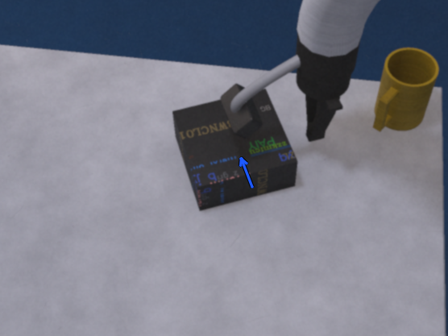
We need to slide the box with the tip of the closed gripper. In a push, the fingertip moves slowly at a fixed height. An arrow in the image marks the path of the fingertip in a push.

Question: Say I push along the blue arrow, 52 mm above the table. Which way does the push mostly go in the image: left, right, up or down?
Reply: up

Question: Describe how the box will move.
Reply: It slides along with almost no turn.
